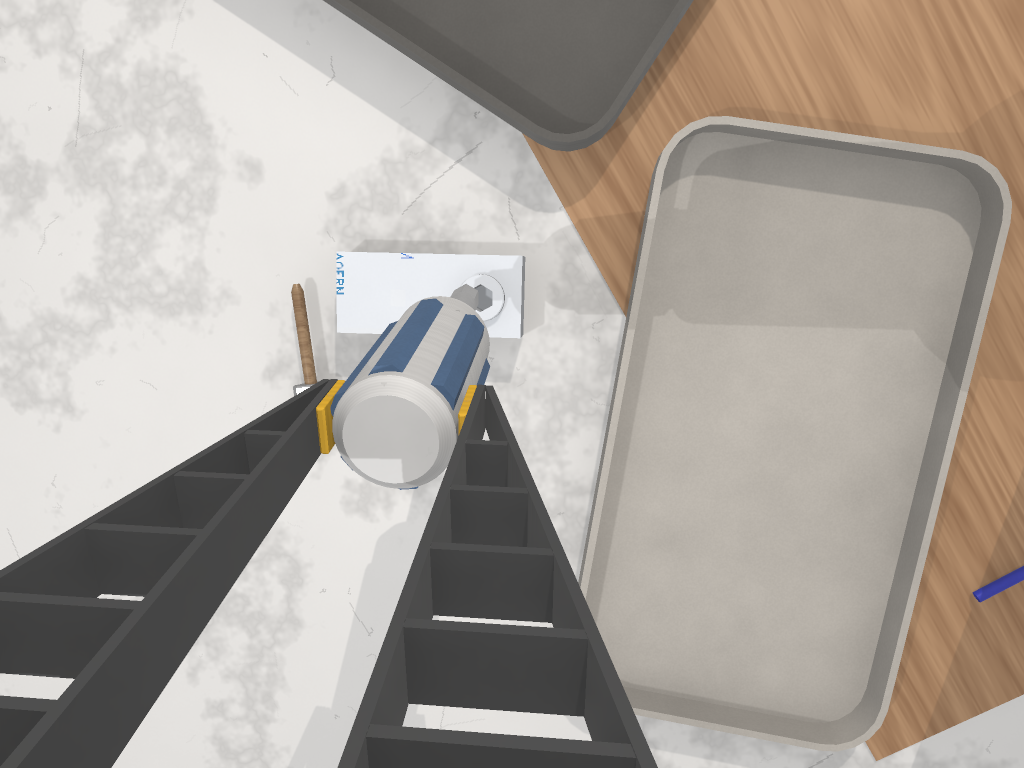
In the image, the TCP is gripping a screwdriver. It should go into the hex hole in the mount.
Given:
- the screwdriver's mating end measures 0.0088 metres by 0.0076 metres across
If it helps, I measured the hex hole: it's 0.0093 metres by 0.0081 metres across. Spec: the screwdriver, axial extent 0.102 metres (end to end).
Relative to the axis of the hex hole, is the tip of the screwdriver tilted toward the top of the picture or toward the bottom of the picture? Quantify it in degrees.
Up, 14.6°
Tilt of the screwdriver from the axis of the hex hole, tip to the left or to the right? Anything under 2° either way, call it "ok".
ok
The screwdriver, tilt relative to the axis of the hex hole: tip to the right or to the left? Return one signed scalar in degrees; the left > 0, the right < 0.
-0.8
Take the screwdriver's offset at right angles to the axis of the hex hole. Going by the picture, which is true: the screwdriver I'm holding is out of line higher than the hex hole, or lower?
higher
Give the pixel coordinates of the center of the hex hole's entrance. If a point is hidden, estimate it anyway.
(480, 298)
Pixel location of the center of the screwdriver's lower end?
(466, 296)
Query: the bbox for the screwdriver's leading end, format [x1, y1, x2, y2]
[456, 285, 476, 307]
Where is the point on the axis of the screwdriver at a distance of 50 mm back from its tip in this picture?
(438, 350)
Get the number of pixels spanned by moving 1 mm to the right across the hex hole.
3.0
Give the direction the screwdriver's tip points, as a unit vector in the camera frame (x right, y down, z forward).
[0.09, -0.38, 0.92]
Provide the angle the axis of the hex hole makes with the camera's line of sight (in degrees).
7.2°
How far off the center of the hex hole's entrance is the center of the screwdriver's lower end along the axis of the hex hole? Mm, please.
Unclear when looking along the axis: roughly 2 to 29 mm. A look from the side would help.
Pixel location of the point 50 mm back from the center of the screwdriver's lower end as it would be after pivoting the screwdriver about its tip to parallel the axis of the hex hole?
(439, 301)
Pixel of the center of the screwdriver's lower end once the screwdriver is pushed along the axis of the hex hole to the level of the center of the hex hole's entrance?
(471, 295)
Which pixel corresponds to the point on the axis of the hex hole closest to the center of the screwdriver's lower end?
(476, 299)
